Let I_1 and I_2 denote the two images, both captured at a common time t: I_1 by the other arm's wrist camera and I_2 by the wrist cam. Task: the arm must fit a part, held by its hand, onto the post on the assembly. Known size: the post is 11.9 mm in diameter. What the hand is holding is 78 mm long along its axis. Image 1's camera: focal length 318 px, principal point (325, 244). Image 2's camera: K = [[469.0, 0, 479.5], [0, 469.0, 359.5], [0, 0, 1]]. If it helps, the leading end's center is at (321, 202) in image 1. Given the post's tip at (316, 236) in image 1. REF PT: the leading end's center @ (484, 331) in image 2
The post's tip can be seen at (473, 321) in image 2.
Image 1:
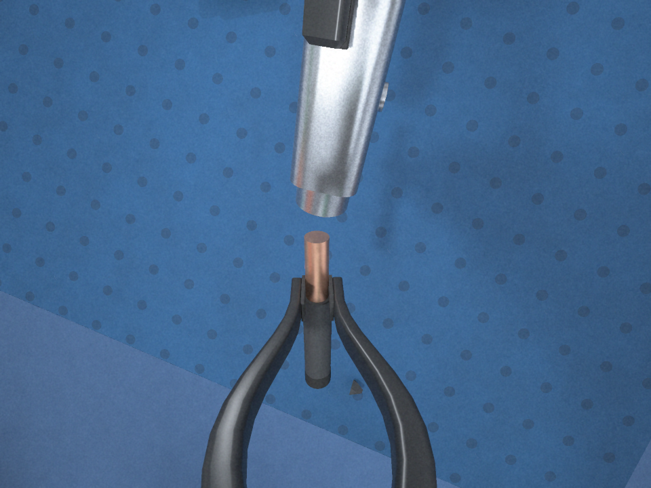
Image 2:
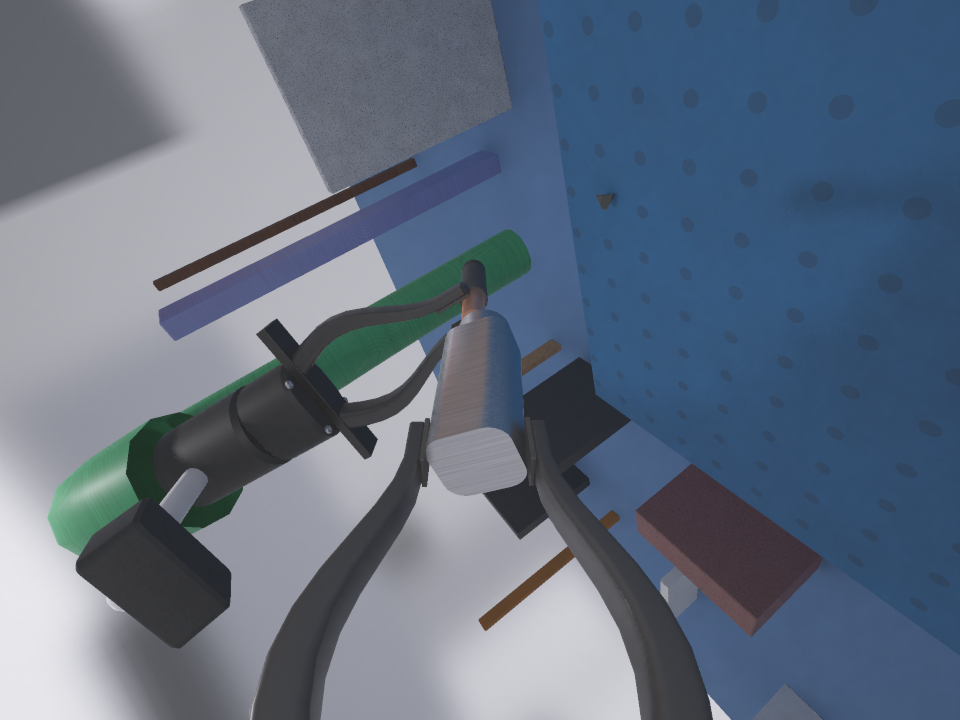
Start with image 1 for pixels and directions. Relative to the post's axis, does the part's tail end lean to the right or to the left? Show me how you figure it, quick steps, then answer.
Leading end at (321, 202)
50 mm back along its center line: (342, 83)
If it were straight, that would be at (321, 78)
The difference has a component of 20.4 px to the right
At about 2.74 px/mm, that's 20.4 / 2.74 = 7.4 mm
Its tail end leans asin(7.4 / 50) = 9° that way, so its leading end points to the left
Answer: right
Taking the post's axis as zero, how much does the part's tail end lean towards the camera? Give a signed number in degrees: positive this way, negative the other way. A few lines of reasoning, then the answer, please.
If it were straight, the part would be seen about 67° from end-on
It's seen about 58° from end-on
Its tail end leans 67 - 58 = 9° nearer to the camera, so its leading end points further from the camera
Answer: 9
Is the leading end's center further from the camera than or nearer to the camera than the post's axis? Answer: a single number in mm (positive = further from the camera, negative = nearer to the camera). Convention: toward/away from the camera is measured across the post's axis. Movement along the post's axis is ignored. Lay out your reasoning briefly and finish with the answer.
Image 1: leading end at (321, 202), post at (316, 236)
Image 2: leading end at (484, 331), post at (473, 321)
Let g be the gap along the axis, d the offset away from image 1's camera, and s the offset to the right in image 1
s ≈ 2.3 mm
In image 1 it looks 15.6 mm out along the axis: 0.87 g + 0.49 d = 15.6
In image 2 it looks 5.0 mm across the axis (right is positive): 0.86 d + 0.52 s = 5.0
Solving: g = 15.4 mm, d = 4.4 mm
Answer: 4.4
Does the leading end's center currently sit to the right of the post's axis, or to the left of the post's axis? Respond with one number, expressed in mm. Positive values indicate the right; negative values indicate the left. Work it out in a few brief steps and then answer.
Leading end at (321, 202), post at (316, 236)
Gap along the axis ≈ 15.5 mm
Pushed straight on, it lands at (321, 232)
Its miss has a component of 4.9 px to the right
Scale that way ≈ 2.11 px/mm
Offset = 4.9 / 2.11 = 2.3 mm
Answer: 2.3
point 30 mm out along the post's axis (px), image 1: (316, 174)
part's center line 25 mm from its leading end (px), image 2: (482, 364)
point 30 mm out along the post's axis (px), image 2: (473, 344)
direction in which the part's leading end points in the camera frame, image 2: [0.04, -0.59, 0.81]
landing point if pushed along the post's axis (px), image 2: (483, 320)
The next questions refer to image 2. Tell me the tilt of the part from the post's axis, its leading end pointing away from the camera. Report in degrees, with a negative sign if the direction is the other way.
-12
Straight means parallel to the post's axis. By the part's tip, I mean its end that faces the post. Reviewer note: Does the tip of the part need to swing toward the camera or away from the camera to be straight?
The tip needs to swing 12° away from the camera.
